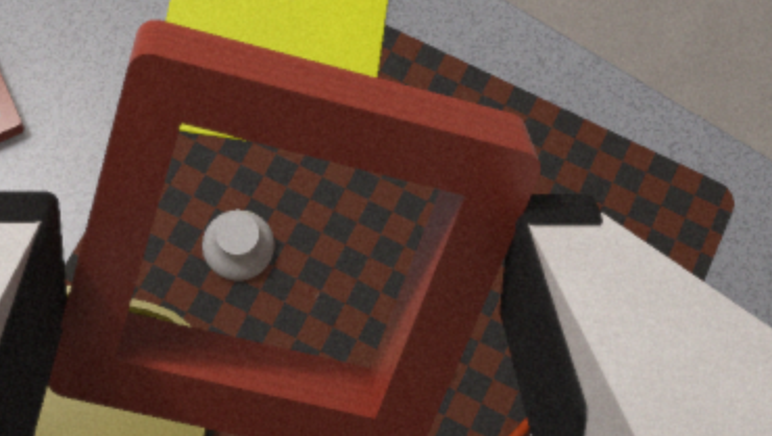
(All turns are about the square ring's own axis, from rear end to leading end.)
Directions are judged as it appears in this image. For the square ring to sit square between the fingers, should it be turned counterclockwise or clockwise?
Counterclockwise
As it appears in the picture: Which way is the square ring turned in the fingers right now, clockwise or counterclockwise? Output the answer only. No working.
Clockwise
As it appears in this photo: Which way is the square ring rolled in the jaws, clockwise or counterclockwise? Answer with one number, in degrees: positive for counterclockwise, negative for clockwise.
-16
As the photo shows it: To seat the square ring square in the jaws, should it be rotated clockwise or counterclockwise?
Counterclockwise
